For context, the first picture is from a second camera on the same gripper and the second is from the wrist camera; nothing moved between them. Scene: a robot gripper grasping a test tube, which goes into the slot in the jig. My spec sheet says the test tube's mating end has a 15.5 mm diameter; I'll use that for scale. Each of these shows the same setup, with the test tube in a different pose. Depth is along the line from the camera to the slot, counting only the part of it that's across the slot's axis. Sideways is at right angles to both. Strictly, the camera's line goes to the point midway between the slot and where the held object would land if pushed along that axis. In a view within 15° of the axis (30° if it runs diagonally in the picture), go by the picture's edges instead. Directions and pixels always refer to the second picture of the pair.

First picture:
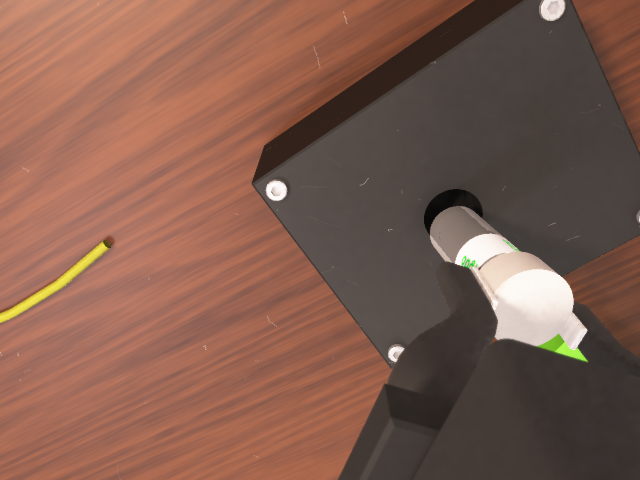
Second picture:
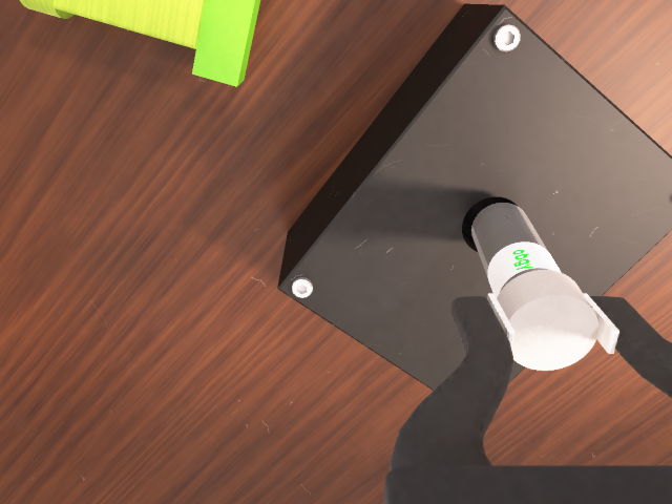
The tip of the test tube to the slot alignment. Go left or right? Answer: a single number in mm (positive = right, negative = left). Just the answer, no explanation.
0
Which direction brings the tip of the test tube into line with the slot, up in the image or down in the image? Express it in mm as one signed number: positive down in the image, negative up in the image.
+2
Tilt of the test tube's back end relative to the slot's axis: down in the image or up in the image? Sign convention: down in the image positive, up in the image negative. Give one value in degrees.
+4
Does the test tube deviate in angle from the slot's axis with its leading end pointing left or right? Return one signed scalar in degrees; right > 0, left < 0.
+3

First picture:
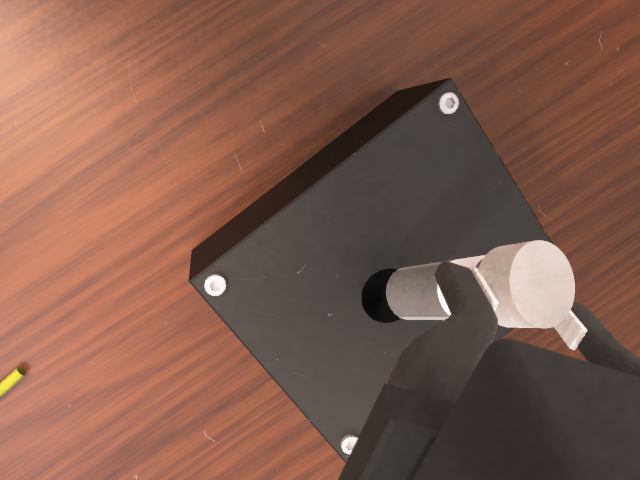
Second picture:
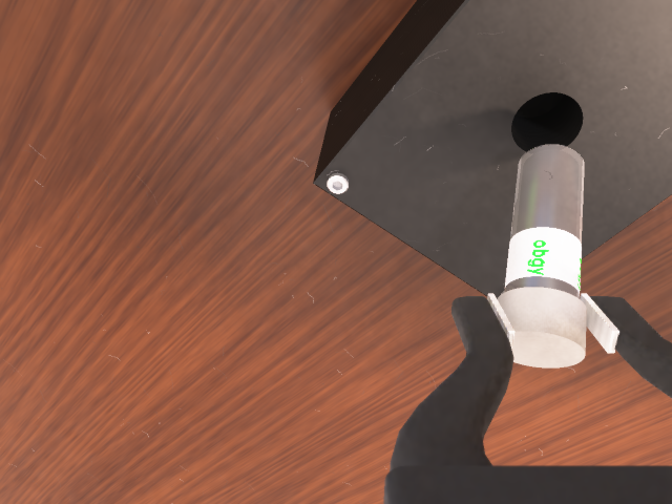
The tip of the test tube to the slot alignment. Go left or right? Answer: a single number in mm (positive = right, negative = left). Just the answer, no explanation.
+2
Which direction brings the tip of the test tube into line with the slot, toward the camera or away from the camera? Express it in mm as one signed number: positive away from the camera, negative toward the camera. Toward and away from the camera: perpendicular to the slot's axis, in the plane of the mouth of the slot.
-4
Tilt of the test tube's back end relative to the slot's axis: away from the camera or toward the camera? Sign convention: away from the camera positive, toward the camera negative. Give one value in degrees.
+14
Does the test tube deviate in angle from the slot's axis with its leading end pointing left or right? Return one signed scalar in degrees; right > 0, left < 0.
+17

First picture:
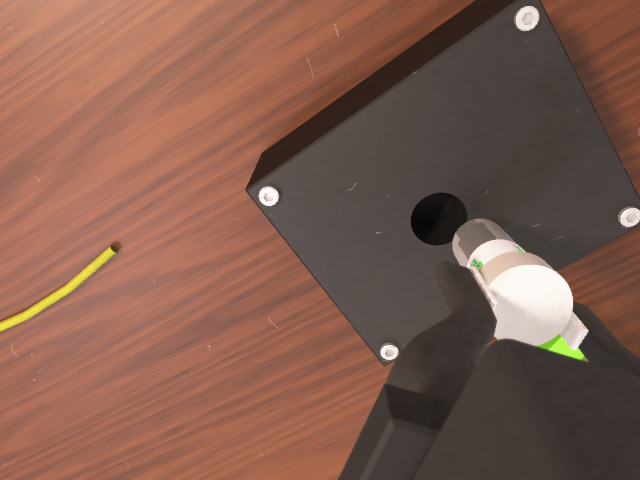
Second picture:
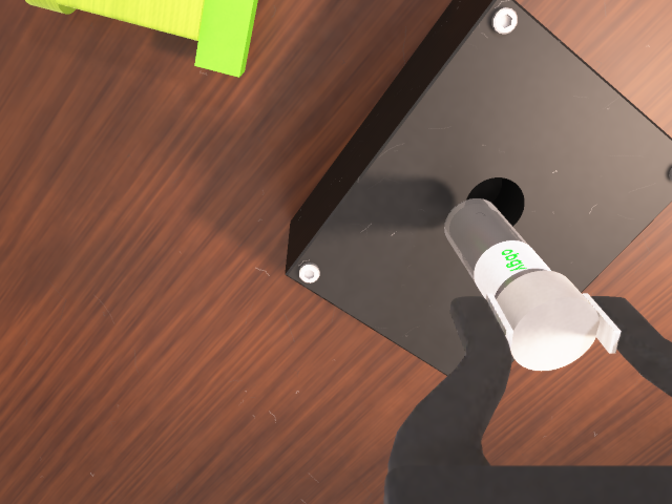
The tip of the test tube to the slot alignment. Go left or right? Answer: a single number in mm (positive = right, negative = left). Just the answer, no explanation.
+10
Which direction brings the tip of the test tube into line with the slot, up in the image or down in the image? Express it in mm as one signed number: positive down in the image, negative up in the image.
0
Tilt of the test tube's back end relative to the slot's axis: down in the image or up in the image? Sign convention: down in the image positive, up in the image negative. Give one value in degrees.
+6
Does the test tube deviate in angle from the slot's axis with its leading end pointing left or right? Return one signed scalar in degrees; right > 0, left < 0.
-6

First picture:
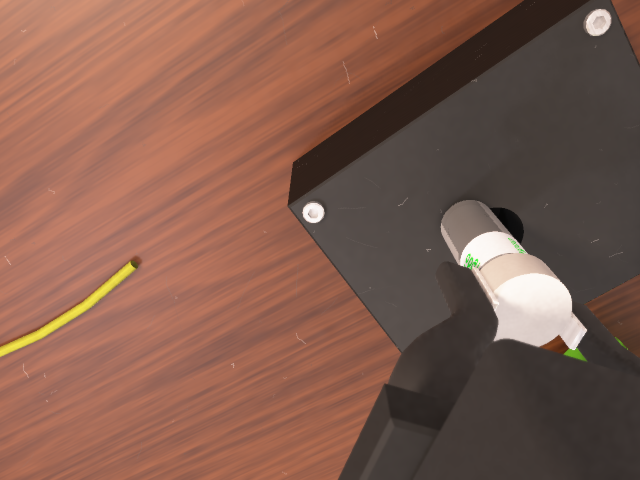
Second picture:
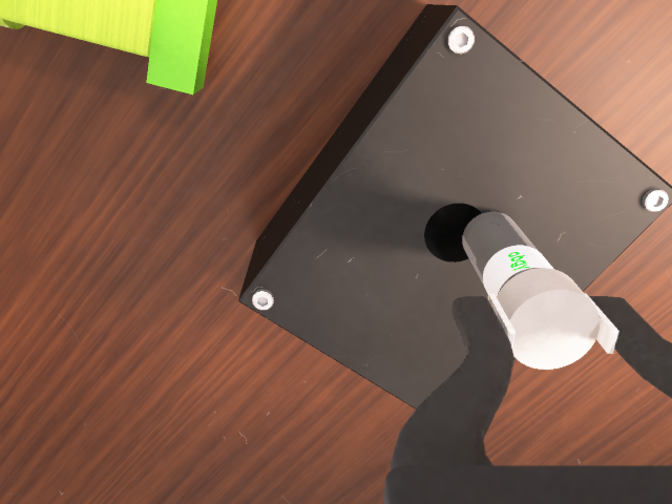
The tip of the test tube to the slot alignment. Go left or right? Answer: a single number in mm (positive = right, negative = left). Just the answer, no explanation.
-7
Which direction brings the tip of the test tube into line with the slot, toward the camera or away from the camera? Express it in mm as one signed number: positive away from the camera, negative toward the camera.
-6
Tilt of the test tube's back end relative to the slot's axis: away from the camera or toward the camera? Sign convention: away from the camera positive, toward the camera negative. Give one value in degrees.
0
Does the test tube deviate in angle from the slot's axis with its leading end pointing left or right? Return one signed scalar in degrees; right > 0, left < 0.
0

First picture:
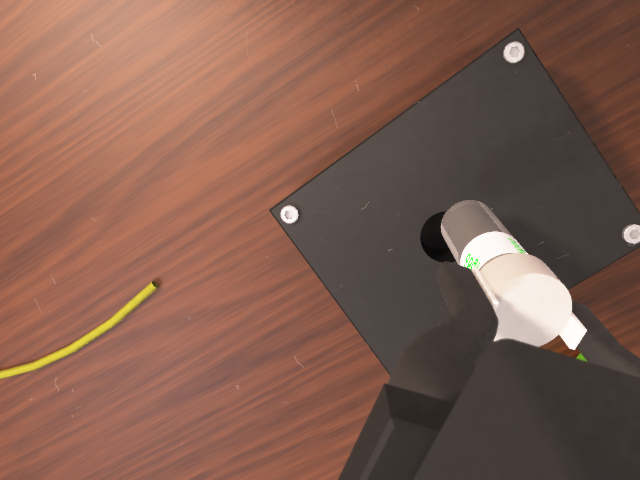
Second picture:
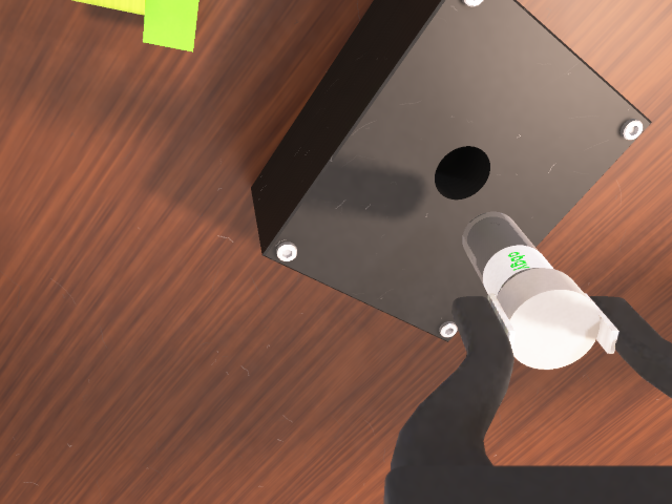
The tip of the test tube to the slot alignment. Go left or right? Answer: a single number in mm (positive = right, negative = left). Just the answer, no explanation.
+6
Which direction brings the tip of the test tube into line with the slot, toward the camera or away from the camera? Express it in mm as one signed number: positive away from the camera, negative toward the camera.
-7
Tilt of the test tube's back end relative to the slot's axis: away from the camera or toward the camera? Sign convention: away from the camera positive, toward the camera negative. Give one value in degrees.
-14
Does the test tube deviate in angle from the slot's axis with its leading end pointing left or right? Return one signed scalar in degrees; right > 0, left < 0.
+2
